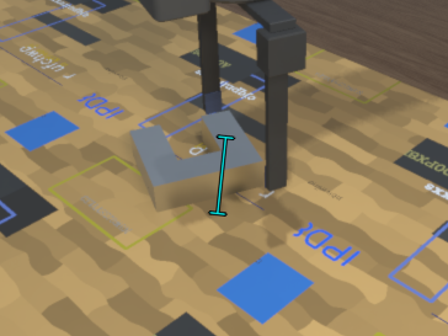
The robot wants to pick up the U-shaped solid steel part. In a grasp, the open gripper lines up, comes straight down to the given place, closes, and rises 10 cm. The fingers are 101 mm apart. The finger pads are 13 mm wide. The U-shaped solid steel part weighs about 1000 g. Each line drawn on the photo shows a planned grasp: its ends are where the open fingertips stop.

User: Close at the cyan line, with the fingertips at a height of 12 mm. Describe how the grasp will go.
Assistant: A finger hits the U-shaped solid steel part on the way in.
